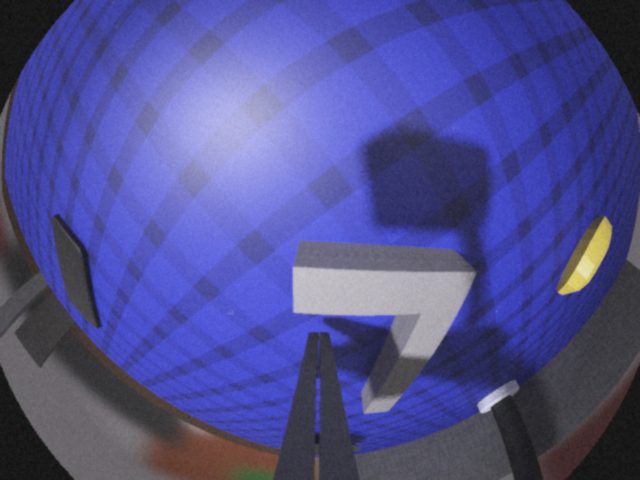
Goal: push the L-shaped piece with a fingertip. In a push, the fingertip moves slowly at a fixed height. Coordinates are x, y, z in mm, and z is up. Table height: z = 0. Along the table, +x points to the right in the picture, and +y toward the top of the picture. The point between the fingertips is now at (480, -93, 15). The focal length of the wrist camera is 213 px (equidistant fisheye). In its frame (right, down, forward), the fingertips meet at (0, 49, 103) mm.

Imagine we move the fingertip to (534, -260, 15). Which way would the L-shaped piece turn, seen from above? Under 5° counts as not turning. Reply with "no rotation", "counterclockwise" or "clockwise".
no rotation

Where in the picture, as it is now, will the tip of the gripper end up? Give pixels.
(368, 420)

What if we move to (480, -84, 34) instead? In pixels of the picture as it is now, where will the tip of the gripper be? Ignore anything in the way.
(318, 355)

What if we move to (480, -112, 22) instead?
(319, 364)

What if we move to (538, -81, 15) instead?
(428, 313)

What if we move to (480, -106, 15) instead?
(319, 348)
